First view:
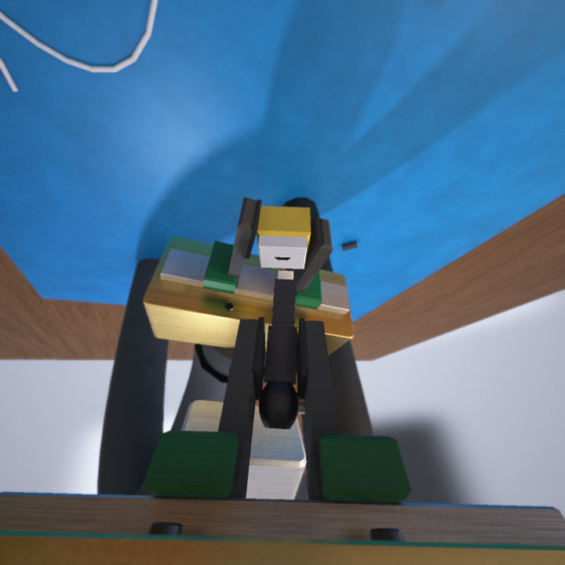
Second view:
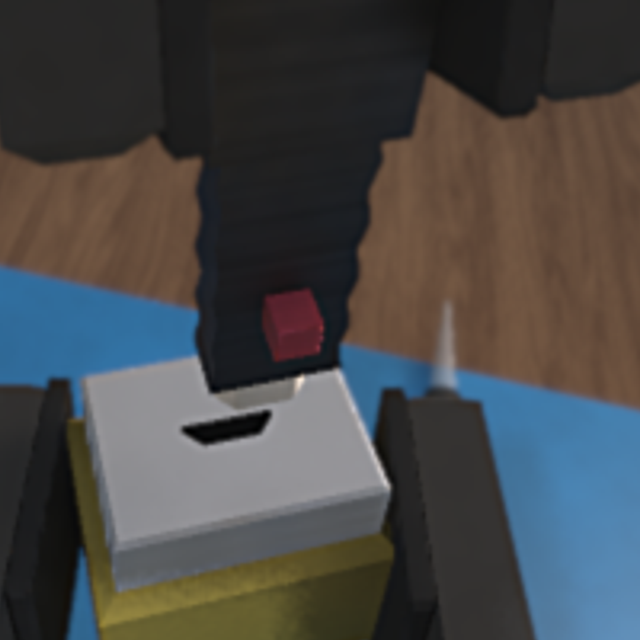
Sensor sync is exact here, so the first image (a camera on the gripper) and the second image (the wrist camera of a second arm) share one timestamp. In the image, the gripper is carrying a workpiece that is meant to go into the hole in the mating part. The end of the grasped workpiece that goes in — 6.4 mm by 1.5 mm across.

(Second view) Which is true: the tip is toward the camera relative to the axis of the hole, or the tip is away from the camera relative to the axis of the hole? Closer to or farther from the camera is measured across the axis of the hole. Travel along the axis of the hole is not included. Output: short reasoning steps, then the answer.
The second view: tip at x=261, y=396, hole at x=229, y=429
The first view: tip at x=285, y=271, hole at x=282, y=258
Let g be the gap along the axis, d the offset away from the second view's camera, and s the offset to the right in the second view
s ≈ 2.1 mm
In the second view it looks 2.3 mm out along the axis: 0.57 g + 0.82 d - 0.02 s = 2.3
In the first view it looks 5.4 mm out along the axis: 0.79 g - 0.58 d + 0.19 s = 5.4
Solving: g = 5.6 mm, d = -1.0 mm
Answer: Toward
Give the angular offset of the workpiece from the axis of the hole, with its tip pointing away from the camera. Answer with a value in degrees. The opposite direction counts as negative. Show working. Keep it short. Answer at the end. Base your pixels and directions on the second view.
If it were straight, the workpiece would be seen about 37° from end-on
It's seen about 34° from end-on
Its back end leans 37 - 34 = 3° toward the camera, so its tip points away from the camera
Answer: 3
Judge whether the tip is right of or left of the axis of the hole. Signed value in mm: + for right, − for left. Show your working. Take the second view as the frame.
Tip at x=261, y=396, hole at x=229, y=429
Gap along the axis ≈ 5.6 mm
Pushed straight in, it lands at x=257, y=443
Its miss has a component of 29.3 px right
Scale that way ≈ 13.71 px/mm
Offset = 29.3 / 13.71 = 2.1 mm
Answer: 2.1
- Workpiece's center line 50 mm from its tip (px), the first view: x=278, y=402
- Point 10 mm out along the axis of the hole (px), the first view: x=281, y=278
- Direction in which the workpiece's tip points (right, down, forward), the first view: [0.05, -0.87, 0.49]
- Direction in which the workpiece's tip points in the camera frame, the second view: [-0.03, 0.69, 0.72]
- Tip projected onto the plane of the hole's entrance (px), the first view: x=286, y=261
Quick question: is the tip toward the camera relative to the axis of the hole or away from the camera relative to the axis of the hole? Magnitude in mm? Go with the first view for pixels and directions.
Away, 1.7 mm
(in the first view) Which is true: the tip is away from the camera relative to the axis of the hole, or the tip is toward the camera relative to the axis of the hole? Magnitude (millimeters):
Away, 1.7 mm
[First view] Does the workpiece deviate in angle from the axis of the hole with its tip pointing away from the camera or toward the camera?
Toward
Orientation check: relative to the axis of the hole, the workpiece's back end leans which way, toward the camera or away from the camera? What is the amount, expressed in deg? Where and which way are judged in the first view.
Away, 2°
